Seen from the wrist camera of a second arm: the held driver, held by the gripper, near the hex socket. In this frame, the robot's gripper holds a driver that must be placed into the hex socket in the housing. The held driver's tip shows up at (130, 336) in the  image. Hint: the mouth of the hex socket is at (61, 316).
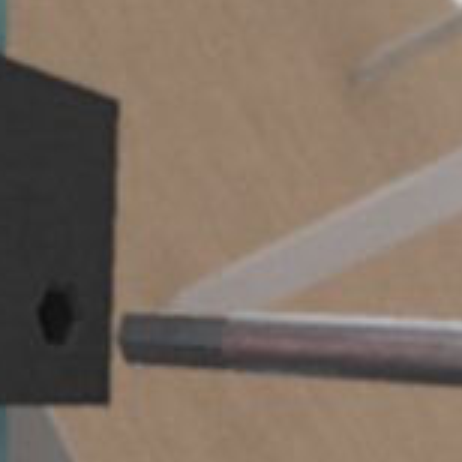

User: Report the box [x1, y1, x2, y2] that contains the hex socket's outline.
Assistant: [42, 287, 79, 345]

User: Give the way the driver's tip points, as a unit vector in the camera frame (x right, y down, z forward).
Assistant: [-0.87, -0.07, 0.50]

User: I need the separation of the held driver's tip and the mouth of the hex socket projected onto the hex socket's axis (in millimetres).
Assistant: 6.4

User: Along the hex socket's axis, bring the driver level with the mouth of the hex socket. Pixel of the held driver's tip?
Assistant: (64, 337)

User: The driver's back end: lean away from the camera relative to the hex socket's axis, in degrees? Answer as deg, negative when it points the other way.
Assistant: -2

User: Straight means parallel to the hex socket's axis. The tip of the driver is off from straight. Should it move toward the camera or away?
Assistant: toward

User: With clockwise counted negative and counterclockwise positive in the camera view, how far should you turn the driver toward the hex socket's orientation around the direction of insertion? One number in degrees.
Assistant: -13°

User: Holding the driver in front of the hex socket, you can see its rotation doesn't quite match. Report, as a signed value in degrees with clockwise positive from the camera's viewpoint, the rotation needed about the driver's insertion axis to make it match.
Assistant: +13 degrees

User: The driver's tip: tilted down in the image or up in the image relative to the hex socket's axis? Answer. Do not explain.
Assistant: up

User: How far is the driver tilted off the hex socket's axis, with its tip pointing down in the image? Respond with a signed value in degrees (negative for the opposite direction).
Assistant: -4

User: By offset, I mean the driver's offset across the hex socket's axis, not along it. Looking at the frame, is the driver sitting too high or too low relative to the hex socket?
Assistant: Too low

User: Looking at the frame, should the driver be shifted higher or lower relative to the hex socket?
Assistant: Higher

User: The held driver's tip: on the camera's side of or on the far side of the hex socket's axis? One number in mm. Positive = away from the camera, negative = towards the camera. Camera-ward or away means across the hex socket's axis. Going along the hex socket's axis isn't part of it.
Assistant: 0.3
